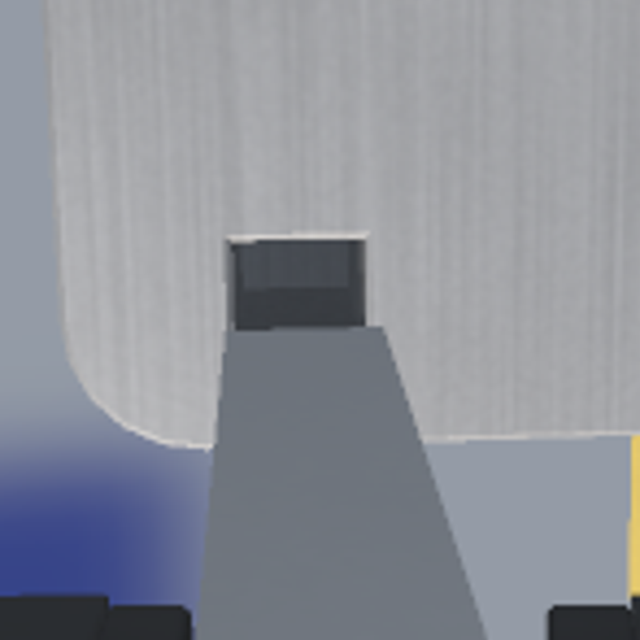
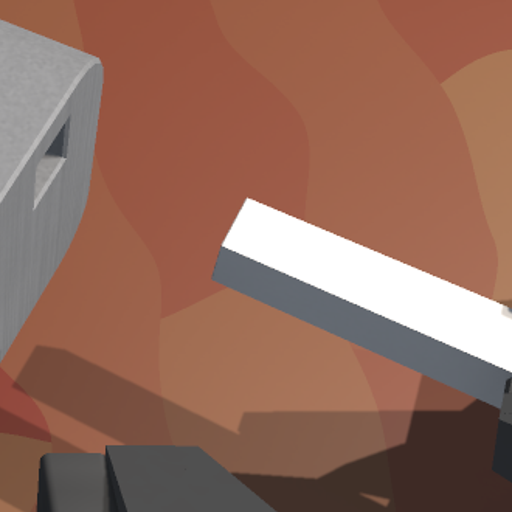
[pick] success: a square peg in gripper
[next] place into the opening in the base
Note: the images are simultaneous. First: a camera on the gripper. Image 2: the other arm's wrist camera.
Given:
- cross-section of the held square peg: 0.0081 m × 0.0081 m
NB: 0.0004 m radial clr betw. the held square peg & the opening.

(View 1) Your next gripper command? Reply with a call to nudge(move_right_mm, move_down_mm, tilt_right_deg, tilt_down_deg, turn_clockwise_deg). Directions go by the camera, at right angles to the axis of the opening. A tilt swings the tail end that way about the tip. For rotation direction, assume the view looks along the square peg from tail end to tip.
nudge(0.1, 0.3, 0, 0, 0)
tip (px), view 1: (306, 404)
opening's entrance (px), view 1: (300, 306)
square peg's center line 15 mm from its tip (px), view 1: (316, 502)
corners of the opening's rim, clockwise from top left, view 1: (231, 242), (365, 239), (367, 368), (235, 372)
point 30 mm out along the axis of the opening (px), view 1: (310, 439)
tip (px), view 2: (228, 238)
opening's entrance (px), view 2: (52, 162)
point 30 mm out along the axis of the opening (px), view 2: (268, 254)
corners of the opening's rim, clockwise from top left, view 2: (69, 118), (65, 158), (35, 206), (37, 166)
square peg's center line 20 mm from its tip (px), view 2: (384, 306)
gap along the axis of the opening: 25 mm
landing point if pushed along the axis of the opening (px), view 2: (52, 163)
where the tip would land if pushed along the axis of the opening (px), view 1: (299, 301)
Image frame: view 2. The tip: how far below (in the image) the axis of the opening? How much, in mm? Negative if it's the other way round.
0
